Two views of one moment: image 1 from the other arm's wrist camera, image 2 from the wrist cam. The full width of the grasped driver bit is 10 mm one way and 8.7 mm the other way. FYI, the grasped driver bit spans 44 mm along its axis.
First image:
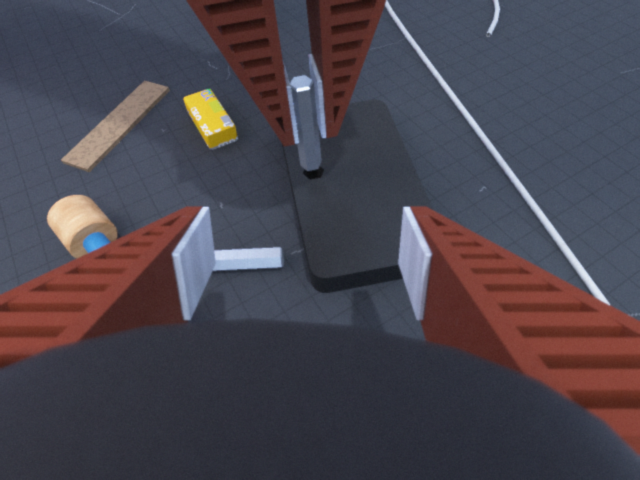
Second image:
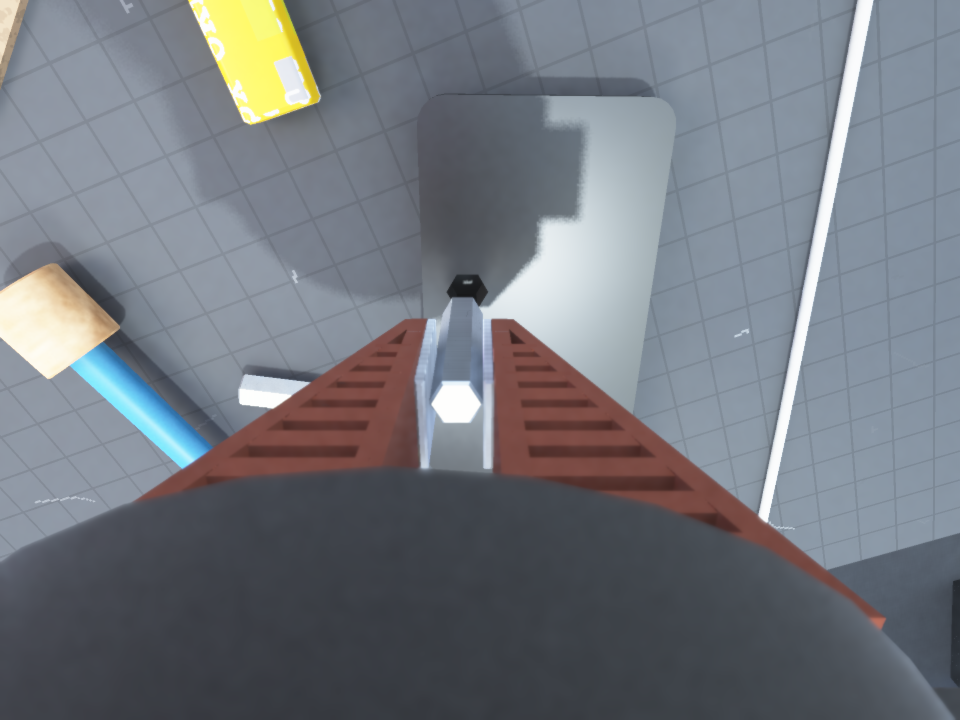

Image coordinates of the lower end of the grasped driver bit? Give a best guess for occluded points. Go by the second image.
[462, 313]
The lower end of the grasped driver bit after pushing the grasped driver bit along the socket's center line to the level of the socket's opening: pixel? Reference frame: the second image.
[462, 301]
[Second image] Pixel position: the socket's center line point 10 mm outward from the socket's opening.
[468, 305]
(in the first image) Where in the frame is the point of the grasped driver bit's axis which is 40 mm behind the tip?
[302, 91]
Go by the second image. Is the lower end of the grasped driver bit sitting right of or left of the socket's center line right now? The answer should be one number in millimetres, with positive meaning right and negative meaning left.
-1.4
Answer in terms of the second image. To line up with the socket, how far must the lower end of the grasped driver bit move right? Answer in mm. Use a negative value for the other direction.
1.4
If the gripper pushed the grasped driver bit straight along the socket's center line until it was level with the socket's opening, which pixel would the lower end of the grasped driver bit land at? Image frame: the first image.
[311, 176]
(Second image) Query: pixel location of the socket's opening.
[467, 292]
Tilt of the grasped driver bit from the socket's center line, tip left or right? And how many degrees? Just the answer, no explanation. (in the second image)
Right, 2°
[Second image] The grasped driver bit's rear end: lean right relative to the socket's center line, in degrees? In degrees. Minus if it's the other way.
-2
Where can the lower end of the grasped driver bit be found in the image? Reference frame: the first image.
[311, 164]
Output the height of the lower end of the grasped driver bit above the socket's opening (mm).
8.0 mm
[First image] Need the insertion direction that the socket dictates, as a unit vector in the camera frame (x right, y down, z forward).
[0.02, 0.57, 0.82]
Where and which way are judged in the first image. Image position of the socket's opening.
[313, 171]
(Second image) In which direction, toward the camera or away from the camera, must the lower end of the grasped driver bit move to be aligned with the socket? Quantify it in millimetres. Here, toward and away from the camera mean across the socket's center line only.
Toward, 2.6 mm
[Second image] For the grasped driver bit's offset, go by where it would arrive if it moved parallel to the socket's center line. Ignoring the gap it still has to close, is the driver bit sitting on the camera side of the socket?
No
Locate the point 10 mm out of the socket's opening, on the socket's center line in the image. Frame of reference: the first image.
[312, 156]
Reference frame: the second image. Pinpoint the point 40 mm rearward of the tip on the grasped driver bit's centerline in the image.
[457, 391]
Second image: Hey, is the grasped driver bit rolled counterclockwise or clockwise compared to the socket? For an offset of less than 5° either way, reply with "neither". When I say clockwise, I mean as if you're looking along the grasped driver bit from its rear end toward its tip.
neither
